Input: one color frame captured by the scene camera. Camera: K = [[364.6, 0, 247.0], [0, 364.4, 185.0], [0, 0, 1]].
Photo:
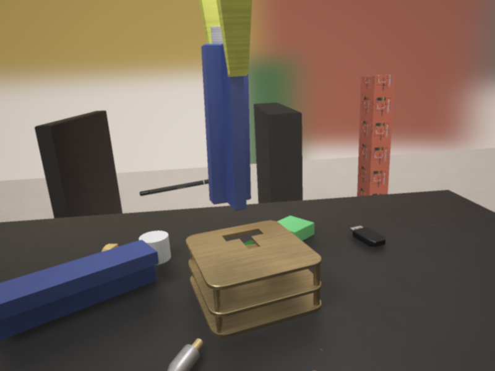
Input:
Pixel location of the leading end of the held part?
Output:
(234, 204)

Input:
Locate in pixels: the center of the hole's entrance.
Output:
(247, 239)

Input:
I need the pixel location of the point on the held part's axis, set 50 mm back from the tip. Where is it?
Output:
(232, 145)

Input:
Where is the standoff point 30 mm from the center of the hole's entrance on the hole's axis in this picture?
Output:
(245, 206)

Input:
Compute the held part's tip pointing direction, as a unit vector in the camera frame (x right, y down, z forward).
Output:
[0.02, 0.96, 0.27]

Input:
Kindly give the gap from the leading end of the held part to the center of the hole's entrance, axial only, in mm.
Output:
32 mm

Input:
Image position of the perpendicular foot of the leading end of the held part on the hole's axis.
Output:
(245, 204)

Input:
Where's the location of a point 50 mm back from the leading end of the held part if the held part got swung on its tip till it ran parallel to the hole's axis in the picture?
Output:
(230, 145)

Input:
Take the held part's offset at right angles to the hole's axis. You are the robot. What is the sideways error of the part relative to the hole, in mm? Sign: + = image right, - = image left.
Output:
-9 mm

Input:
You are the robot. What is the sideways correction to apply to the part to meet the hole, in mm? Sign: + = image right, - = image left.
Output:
+9 mm

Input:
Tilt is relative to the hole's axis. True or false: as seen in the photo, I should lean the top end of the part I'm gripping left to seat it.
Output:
True

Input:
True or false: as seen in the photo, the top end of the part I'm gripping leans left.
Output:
False
